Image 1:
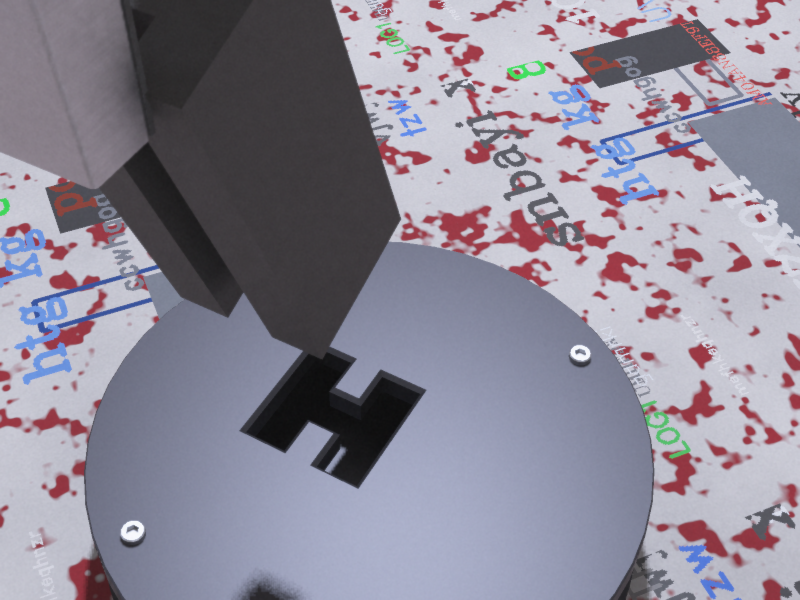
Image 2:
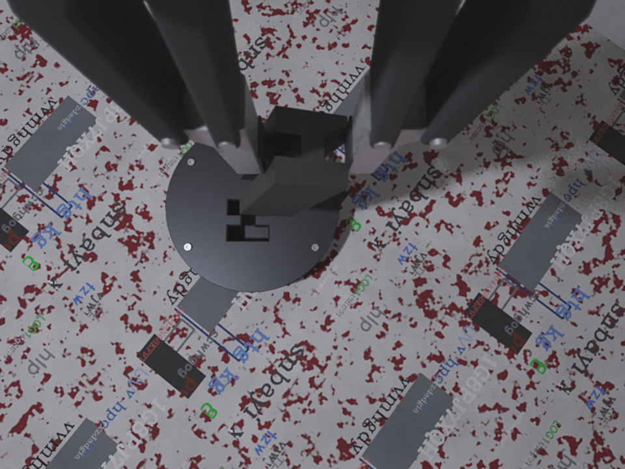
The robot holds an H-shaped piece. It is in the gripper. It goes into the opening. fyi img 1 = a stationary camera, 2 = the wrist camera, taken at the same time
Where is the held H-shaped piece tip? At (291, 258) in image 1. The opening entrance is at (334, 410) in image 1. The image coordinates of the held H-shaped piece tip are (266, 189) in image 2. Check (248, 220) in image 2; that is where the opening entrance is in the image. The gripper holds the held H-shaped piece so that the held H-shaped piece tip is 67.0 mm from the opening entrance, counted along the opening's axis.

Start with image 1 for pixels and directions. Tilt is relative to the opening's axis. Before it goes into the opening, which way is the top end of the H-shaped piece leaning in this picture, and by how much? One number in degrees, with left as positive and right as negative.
11.0°
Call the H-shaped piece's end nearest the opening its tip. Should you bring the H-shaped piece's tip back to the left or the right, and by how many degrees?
The left, 11.0°
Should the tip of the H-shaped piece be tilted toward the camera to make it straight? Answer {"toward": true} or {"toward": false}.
{"toward": true}
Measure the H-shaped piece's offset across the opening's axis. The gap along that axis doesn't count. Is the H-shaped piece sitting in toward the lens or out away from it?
in
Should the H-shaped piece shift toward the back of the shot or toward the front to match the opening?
Toward the back
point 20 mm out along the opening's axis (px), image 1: (331, 350)
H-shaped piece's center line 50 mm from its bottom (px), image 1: (197, 78)
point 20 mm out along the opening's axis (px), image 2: (243, 215)
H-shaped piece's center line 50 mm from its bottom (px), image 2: (295, 163)
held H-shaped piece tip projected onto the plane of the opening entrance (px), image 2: (276, 211)
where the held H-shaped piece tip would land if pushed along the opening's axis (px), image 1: (309, 486)
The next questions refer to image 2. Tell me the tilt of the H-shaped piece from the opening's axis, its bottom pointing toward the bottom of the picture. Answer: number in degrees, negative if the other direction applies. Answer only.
-0.3
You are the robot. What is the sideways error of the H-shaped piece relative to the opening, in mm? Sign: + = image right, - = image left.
+18.9 mm
